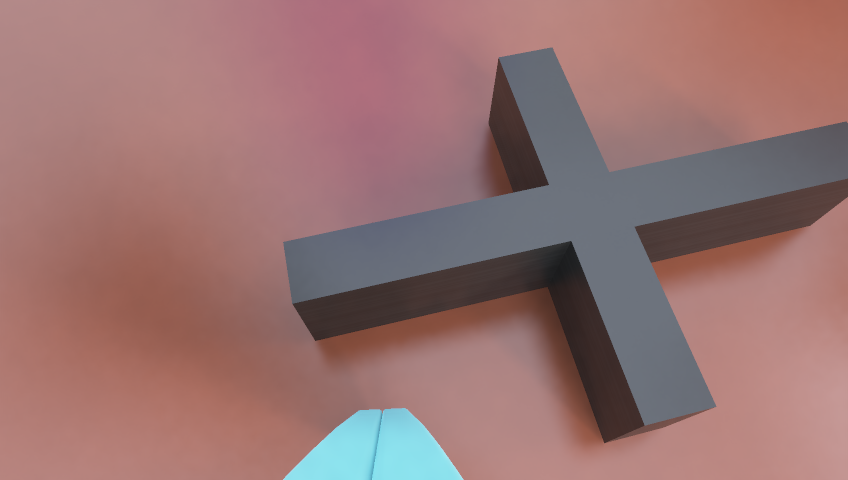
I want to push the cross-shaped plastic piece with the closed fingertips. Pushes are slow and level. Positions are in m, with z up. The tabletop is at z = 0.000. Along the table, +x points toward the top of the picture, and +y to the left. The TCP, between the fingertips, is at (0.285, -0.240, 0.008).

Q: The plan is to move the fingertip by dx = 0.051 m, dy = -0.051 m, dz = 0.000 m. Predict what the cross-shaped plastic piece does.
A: It slides along with almost no turn.

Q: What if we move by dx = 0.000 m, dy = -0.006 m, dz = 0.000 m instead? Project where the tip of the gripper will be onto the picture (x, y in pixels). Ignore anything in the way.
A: (407, 435)
